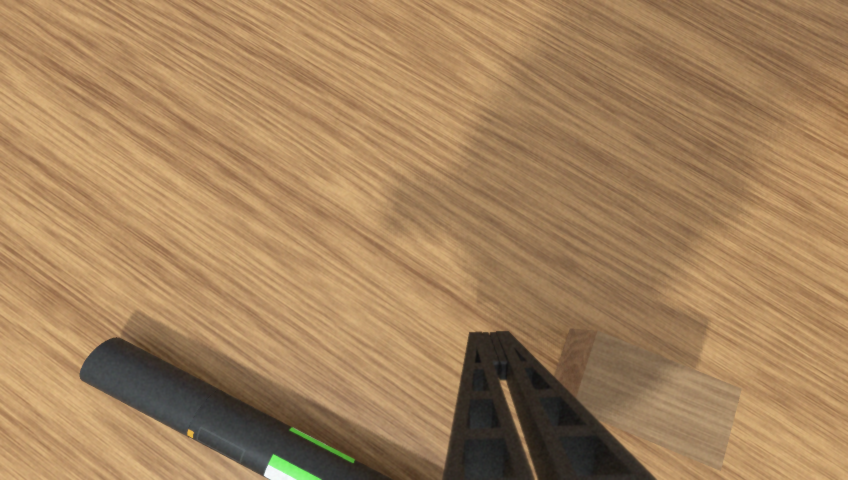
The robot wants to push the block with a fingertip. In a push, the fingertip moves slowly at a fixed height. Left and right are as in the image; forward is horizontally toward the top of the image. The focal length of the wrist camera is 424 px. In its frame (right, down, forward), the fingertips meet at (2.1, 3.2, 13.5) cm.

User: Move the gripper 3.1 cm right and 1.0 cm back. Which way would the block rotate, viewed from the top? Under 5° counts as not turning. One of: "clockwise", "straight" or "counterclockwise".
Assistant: straight

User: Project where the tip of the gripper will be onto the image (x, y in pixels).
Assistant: (589, 374)

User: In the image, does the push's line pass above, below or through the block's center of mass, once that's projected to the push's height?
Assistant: Through it
